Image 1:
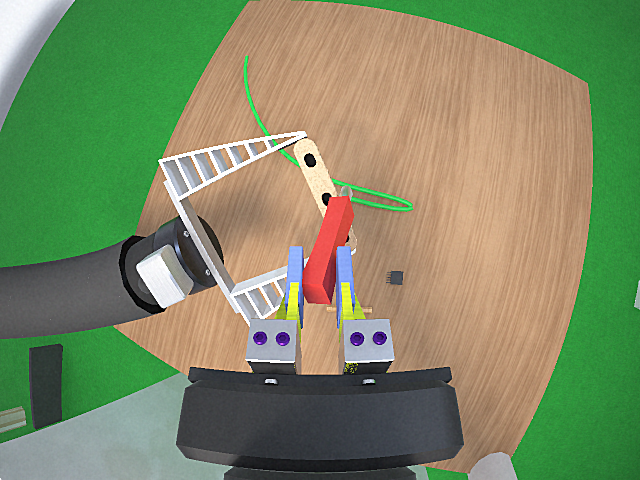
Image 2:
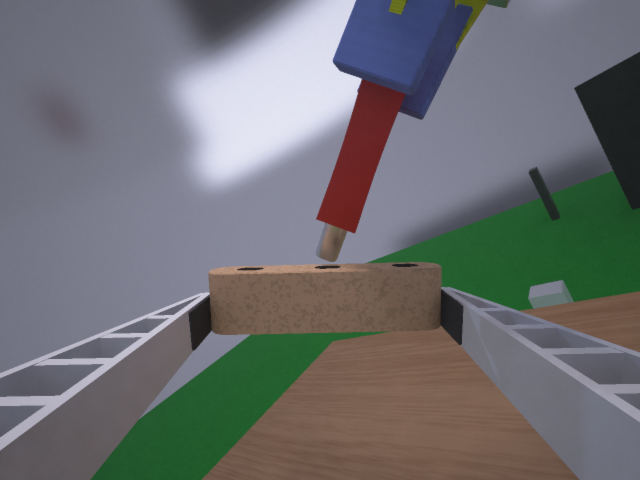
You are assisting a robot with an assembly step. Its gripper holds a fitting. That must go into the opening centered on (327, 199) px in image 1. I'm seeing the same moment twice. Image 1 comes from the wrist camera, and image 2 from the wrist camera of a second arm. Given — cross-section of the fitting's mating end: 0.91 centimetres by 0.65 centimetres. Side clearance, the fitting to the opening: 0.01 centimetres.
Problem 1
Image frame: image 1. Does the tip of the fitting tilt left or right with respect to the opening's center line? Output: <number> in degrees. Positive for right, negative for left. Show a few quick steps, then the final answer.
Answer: Tip at [347, 191]
50 mm back along its center line: [329, 247]
If it were straight, that would be at [355, 209]
The difference has a component of 23.9 px left
At about 2.04 px/mm, that's 23.9 / 2.04 = 11.7 mm
Its back end leans asin(11.7 / 50) = 14° that way, so its tip points right
Answer: 14
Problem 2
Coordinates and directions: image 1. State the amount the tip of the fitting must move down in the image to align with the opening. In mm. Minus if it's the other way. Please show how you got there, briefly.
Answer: Tip at [347, 191], opening at [327, 199]
Gap along the axis ≈ 2.1 mm
Pushed straight in, it lands at [346, 190]
Its miss has a component of 8.9 px up in the image
Scale that way ≈ 1.53 px/mm
Offset = 8.9 / 1.53 = 5.8 mm
Answer: 5.8
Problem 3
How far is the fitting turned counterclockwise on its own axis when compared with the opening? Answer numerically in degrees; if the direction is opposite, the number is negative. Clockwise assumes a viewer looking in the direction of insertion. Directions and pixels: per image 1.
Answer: -10
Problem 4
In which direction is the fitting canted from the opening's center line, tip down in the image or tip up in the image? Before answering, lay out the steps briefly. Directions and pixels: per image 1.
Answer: Tip at [347, 191]
50 mm back along its center line: [329, 247]
If it were straight, that would be at [355, 209]
The difference has a component of 42.2 px down in the image
At about 1.96 px/mm, that's 42.2 / 1.96 = 21.5 mm
Its back end leans asin(21.5 / 50) = 25° that way, so its tip points up in the image
Answer: up
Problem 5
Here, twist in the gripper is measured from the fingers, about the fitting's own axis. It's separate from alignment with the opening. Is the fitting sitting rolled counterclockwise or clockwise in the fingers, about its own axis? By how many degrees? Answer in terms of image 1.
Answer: 17 degrees counterclockwise
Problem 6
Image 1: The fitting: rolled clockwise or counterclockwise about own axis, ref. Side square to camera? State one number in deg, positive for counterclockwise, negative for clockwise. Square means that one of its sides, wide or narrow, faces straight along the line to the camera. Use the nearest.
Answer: 27
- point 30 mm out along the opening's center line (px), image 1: [328, 210]
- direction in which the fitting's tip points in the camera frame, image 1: [0.24, -0.69, 0.68]
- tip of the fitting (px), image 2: [326, 256]
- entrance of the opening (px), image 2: [327, 267]
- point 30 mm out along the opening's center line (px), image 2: [325, 180]
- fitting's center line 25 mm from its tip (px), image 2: [345, 199]
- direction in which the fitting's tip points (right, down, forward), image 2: [-0.28, 0.83, 0.48]
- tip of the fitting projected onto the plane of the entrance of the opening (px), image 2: [326, 261]
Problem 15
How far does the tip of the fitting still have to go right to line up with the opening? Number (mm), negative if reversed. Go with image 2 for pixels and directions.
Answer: 0.5
